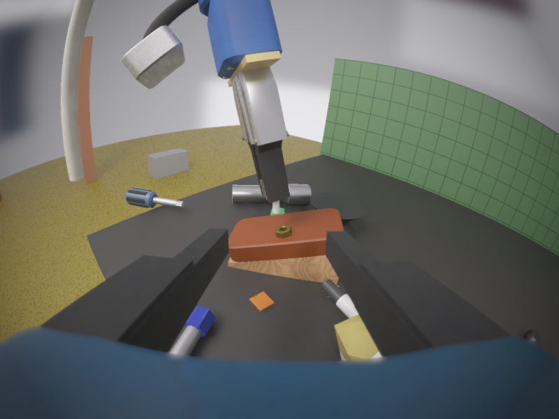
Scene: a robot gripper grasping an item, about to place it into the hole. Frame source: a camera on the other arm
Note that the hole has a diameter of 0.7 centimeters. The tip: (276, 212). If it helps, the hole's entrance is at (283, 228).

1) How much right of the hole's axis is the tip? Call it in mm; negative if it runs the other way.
-3
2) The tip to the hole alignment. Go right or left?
right
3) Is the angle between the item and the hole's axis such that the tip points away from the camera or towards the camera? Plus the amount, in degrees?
Unclear from this view: somewhere between 31 degrees towards and 8 degrees away. I'd look again from closer, or from another side.
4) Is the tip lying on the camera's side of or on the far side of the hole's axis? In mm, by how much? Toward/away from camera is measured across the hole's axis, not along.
far side, 8 mm
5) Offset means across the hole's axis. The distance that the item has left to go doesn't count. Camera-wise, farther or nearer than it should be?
Farther
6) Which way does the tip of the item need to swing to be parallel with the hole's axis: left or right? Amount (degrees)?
right, 9 degrees
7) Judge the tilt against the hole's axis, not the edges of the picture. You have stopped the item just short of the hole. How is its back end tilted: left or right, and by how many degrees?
Right, 9°
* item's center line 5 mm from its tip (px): (276, 207)
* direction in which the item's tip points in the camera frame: [0.05, 0.95, 0.31]
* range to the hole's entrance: 21.3 cm
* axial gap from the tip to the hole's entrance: 14 mm
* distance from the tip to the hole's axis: 9 mm
